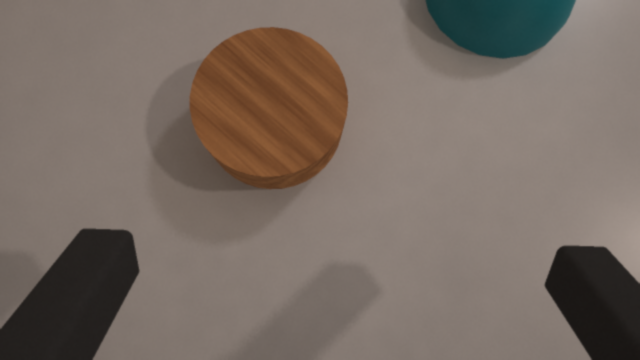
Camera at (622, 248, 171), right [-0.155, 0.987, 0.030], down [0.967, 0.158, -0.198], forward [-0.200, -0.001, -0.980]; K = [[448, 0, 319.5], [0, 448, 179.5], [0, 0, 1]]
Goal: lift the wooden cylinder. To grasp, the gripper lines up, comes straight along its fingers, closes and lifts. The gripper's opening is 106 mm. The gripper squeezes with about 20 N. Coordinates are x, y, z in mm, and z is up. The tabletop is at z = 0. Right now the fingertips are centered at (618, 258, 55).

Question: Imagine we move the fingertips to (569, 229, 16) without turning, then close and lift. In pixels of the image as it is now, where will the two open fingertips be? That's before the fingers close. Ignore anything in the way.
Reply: (128, 109) and (422, 121)

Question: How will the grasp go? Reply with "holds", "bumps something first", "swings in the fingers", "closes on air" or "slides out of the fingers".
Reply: holds
